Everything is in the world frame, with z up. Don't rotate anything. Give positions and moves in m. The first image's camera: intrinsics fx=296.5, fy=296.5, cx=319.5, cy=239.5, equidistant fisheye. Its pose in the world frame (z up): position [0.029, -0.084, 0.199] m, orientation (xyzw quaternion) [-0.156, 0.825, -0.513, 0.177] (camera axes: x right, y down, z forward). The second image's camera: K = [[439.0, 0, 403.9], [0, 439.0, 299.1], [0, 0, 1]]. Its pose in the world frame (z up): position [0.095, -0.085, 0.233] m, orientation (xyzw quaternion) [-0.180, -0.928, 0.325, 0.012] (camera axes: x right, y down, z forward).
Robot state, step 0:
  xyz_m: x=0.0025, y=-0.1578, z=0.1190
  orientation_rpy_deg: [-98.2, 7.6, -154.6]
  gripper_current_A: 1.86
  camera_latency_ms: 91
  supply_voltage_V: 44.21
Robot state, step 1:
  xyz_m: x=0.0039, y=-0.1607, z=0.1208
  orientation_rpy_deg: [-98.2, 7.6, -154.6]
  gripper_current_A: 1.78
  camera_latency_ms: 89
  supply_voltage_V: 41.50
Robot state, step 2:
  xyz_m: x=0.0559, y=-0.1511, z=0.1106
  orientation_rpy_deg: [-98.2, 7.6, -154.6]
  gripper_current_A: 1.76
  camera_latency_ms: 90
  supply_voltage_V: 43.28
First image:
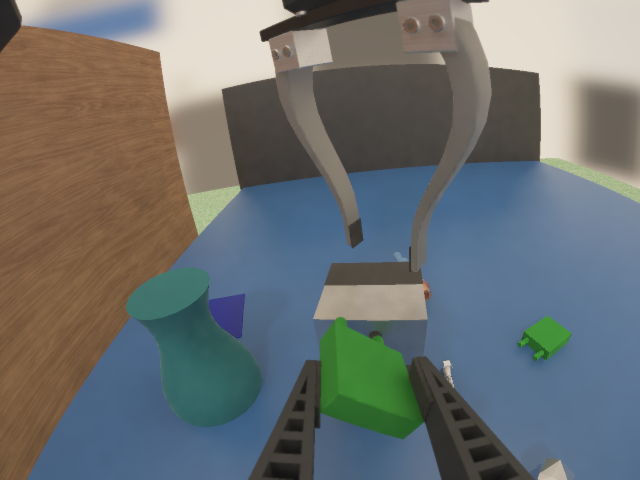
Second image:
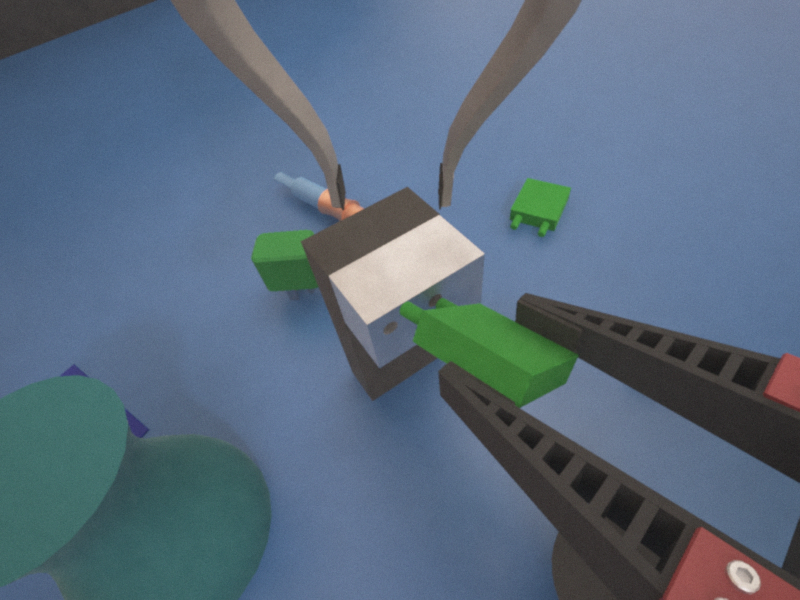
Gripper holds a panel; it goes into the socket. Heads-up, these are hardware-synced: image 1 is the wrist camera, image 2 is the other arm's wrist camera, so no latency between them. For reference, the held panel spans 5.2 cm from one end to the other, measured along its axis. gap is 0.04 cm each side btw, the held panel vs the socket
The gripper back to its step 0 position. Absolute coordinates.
x=0.0025, y=-0.1578, z=0.1190
